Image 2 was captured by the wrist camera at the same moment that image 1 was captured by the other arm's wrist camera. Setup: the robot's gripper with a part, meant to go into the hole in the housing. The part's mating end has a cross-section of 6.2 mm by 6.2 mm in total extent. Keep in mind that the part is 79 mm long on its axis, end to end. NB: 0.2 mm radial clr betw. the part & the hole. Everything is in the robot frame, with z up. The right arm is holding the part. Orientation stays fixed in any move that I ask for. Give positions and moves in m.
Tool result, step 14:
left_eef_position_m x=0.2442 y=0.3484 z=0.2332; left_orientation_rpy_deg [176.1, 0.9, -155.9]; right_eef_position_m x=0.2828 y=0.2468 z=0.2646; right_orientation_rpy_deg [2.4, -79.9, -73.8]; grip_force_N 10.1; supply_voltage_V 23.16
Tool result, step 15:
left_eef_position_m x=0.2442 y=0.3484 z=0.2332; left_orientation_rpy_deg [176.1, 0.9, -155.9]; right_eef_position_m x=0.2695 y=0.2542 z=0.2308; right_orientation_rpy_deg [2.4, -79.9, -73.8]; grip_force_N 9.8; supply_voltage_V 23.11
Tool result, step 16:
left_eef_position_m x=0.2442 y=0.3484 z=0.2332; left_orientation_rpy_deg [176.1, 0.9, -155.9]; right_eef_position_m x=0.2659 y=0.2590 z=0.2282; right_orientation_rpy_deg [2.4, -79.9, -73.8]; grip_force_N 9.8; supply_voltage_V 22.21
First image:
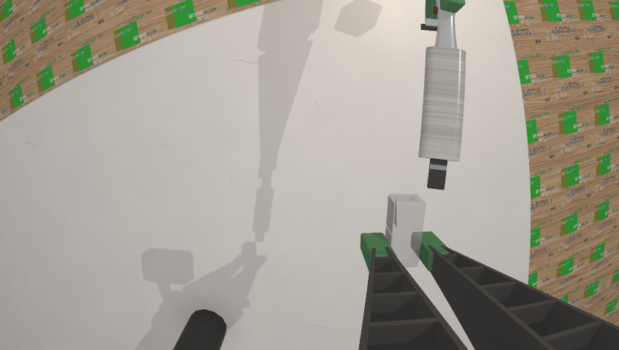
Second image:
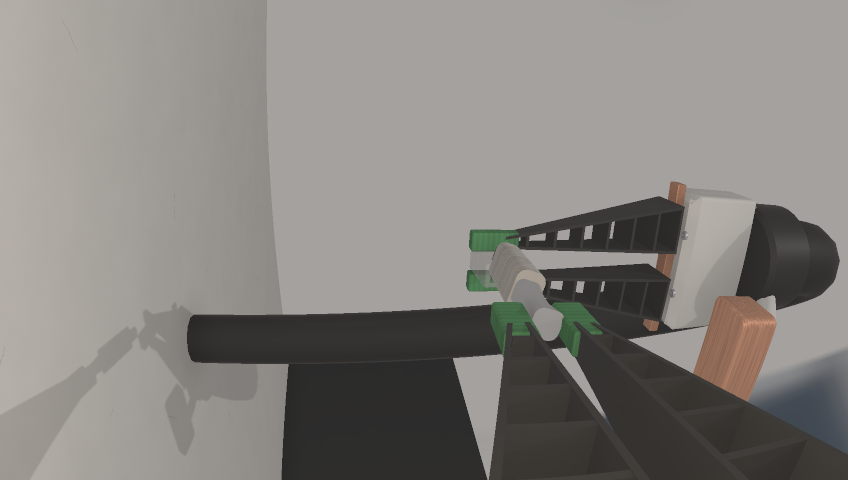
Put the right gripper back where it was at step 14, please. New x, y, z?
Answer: x=0.2828 y=0.2468 z=0.2646
